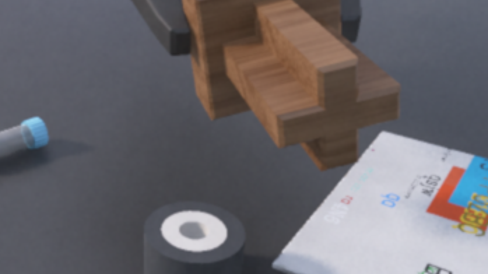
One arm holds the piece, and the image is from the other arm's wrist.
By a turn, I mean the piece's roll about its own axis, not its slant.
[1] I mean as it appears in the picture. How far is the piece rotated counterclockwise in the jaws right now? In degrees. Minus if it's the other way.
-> 7.8
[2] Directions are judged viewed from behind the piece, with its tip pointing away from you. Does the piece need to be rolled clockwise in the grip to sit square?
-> No
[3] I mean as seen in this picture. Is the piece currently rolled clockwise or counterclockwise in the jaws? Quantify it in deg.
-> 7.8° counterclockwise
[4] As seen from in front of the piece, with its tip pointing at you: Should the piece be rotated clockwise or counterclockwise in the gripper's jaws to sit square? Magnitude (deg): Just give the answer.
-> 7.8° clockwise
